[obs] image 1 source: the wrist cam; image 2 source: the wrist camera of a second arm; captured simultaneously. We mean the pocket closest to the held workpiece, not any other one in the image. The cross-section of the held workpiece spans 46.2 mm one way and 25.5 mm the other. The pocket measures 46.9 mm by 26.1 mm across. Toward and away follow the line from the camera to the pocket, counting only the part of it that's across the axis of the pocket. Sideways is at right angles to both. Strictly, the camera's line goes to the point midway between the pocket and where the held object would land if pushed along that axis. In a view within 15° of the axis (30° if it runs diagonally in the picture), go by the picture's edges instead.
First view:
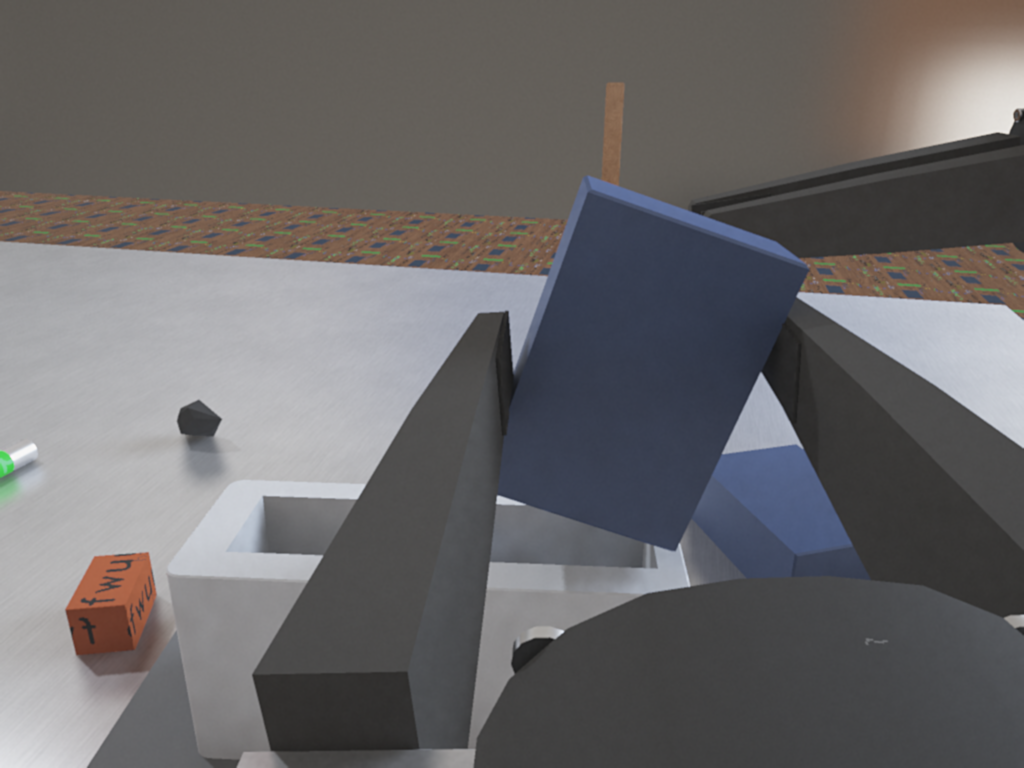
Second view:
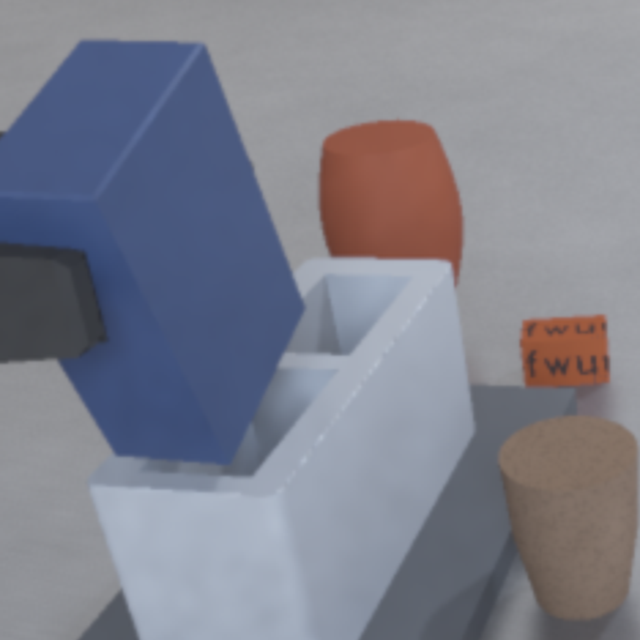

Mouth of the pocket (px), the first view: (556, 533)
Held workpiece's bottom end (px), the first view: (576, 495)
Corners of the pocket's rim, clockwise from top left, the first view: (466, 502), (647, 509), (658, 568), (454, 560)
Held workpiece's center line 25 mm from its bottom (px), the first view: (614, 403)
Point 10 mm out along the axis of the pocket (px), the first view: (557, 498)
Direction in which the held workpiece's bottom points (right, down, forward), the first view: [-0.32, 0.88, 0.34]
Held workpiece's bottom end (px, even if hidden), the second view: (216, 380)
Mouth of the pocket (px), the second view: (244, 417)
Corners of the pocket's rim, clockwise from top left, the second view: (238, 365), (338, 369), (252, 477), (137, 471)
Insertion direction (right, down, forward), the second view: [0.06, 0.86, 0.51]
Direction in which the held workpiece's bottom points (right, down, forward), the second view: [0.08, 0.66, 0.75]
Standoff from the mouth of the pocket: 11.9 mm
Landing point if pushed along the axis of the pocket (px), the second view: (228, 427)
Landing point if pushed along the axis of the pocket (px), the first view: (574, 538)
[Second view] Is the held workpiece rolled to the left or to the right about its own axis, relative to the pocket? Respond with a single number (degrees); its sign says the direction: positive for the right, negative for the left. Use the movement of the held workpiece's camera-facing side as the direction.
0
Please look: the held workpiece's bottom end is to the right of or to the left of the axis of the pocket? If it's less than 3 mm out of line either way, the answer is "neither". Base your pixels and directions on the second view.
Left
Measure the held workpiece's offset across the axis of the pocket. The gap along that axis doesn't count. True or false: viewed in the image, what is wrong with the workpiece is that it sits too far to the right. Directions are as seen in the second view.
False
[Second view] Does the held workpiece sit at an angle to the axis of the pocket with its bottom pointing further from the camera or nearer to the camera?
Further
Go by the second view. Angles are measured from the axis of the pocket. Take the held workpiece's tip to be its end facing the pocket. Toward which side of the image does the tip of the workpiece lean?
Right
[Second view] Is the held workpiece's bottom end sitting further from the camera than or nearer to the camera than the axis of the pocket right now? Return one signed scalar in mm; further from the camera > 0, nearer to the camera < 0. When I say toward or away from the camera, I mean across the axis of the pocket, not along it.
-2.9
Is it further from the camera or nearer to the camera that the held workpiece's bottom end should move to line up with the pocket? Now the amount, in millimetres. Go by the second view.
2.9 mm further
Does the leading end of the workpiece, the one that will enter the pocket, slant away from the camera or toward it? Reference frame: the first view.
toward
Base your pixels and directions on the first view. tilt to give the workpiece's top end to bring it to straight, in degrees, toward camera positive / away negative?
+3°
